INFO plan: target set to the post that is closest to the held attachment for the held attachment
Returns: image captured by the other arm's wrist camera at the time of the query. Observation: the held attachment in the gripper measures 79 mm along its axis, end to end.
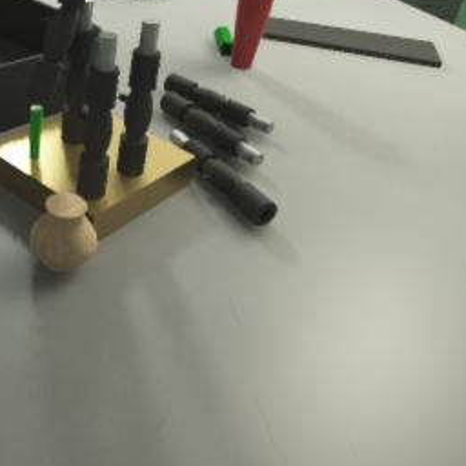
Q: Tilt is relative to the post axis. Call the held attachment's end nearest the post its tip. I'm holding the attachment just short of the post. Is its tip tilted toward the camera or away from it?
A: Toward the camera.
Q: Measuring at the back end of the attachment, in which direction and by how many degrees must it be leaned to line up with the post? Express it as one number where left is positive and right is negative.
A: +15°
